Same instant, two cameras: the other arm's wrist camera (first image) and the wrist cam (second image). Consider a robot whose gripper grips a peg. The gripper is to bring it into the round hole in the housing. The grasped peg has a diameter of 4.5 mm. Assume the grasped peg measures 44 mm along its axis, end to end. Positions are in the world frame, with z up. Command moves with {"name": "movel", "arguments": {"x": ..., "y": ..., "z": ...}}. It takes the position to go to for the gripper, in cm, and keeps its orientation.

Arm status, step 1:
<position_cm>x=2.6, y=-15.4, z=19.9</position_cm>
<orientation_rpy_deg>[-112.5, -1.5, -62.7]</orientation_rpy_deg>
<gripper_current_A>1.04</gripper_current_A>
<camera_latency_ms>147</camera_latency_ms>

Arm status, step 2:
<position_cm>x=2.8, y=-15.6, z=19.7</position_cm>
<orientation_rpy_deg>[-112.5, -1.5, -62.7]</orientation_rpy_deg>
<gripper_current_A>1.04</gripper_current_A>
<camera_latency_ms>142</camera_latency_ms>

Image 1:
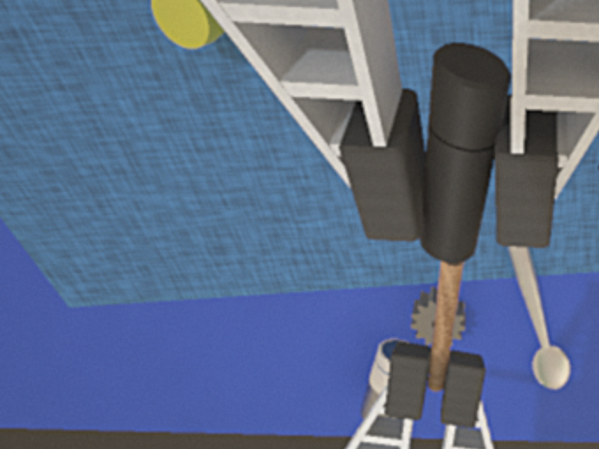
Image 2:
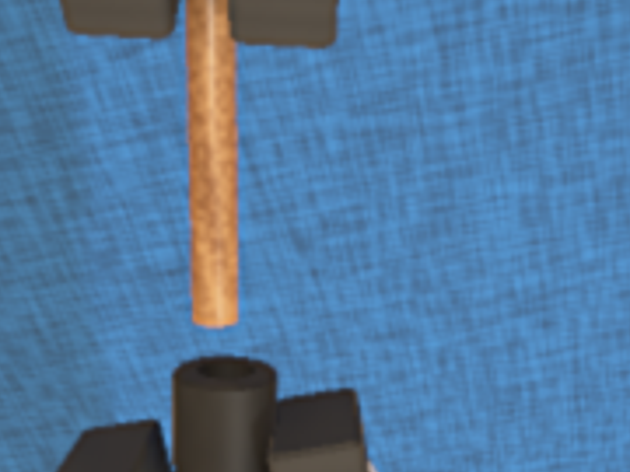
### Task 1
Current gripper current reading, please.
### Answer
1.04 A
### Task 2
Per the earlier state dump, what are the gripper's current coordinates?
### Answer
x=2.8, y=-15.6, z=19.7
